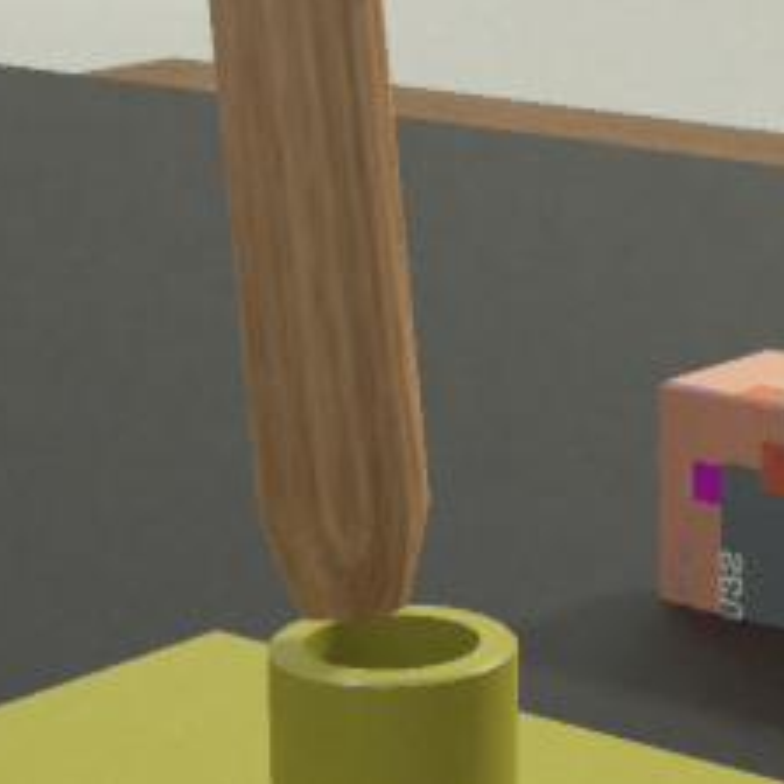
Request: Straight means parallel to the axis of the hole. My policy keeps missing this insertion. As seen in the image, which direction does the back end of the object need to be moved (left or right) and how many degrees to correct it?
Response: Right, 4 degrees
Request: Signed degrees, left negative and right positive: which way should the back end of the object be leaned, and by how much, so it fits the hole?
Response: +4°
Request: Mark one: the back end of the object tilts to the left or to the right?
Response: left
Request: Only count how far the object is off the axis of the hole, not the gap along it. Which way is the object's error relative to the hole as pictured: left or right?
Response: Left
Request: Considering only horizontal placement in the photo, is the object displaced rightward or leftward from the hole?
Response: It's displaced leftward.
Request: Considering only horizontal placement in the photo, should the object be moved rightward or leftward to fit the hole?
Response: It should be moved rightward.
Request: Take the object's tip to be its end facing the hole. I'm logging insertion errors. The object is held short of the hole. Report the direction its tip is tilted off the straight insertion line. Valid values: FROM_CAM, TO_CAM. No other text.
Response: TO_CAM
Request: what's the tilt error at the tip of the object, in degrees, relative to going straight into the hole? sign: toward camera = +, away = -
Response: +7°
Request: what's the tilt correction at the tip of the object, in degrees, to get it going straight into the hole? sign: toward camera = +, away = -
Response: -7°
